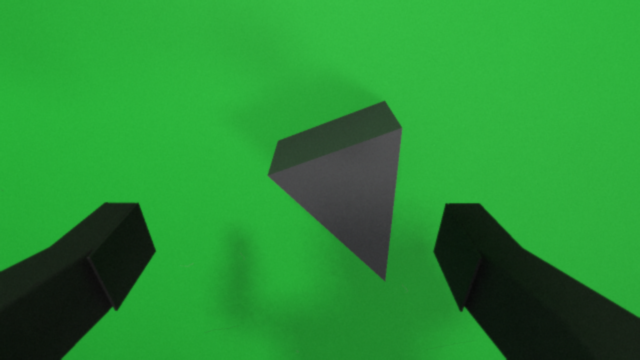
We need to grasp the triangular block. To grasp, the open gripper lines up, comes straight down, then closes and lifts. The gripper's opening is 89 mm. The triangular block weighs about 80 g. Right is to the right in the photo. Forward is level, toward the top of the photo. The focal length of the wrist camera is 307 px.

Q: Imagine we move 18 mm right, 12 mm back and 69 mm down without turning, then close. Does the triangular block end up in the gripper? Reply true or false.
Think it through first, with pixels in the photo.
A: Open fingertips: (253, 160) and (423, 160)
Their height above the table: 8 mm
Way in: clear.
The fingers overlap it by 30 mm from their tips.
Width at the pads: 54 mm
Once gripped, the pads press on it head-on.
Weight: about 80 g
Center of mass: (349, 182), 11 mm horizontally from the middle of where it's gripped
The pads can hold that.
Answer: true

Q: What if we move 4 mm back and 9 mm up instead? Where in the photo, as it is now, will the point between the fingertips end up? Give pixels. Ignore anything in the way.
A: (291, 259)

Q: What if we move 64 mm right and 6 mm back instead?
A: (496, 243)
